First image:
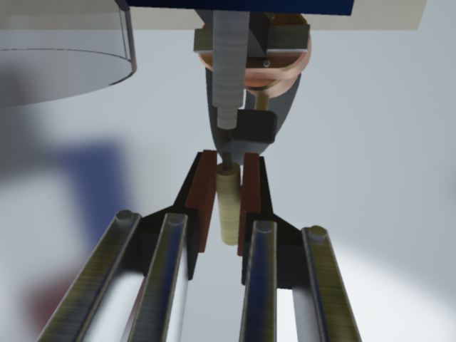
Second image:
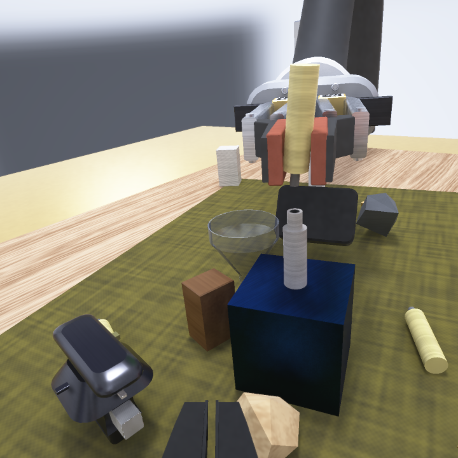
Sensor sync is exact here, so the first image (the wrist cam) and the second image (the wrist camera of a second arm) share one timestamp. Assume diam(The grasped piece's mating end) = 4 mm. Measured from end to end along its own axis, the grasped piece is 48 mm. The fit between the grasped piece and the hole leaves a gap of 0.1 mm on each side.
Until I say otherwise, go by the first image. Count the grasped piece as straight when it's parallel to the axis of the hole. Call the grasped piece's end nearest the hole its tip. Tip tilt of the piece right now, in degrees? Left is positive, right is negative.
+6°
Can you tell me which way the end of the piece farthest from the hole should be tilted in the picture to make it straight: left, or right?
Left
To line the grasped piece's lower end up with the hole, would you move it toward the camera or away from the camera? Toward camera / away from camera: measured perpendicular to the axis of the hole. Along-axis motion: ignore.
Toward
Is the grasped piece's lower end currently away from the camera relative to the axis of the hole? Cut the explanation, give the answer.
Yes
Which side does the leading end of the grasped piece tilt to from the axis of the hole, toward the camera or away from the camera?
Toward
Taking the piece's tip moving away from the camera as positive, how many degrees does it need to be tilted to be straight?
3°
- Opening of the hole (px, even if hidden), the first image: (226,125)
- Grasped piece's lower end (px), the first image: (226,153)
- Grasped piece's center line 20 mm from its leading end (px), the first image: (229,192)
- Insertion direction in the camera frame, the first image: [0.04, -0.85, -0.53]
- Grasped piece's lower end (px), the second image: (294,185)
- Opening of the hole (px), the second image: (294,211)
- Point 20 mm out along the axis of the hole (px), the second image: (294,168)
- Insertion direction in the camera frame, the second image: [0.08, 0.91, 0.40]
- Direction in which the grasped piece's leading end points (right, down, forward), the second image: [0.00, 0.88, 0.48]
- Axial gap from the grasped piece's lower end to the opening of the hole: 13.4 mm
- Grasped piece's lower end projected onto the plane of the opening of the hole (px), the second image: (294,213)
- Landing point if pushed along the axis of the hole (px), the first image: (227,122)
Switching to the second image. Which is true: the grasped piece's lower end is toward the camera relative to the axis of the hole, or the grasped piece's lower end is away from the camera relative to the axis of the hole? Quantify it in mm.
2.9 mm toward
